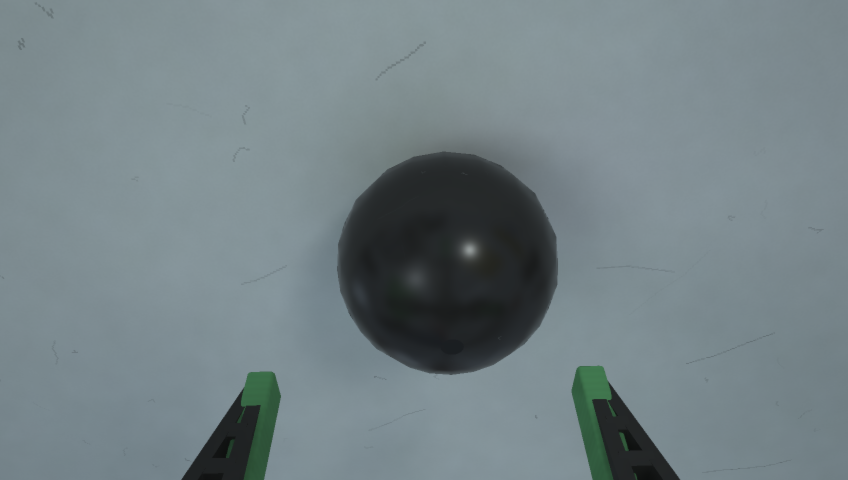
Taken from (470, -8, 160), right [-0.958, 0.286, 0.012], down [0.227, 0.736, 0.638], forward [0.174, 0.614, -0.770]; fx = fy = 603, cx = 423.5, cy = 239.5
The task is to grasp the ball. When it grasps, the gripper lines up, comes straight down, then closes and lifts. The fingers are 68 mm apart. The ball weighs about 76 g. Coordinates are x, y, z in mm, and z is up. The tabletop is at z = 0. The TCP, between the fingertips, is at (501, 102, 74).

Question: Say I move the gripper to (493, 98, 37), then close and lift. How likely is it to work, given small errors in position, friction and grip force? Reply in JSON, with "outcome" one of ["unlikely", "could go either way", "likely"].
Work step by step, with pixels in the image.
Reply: Open fingertips: (325, 258) and (574, 254)
Their height above the table: 37 mm
Way in: clear.
The fingers overlap it by 25 mm from their tips.
Width at the pads: 59 mm
Once gripped, the pads press on it about 15° from head-on.
Weight: about 76 g
Center of mass: (447, 262), 7 mm horizontally from the middle of where it's gripped
The pads can hold that.
Answer: {"outcome": "likely"}

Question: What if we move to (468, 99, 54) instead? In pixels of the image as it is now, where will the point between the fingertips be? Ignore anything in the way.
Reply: (550, 282)

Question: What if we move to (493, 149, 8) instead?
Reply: (483, 304)

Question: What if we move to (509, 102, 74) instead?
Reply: (393, 387)

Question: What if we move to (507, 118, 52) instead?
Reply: (420, 357)
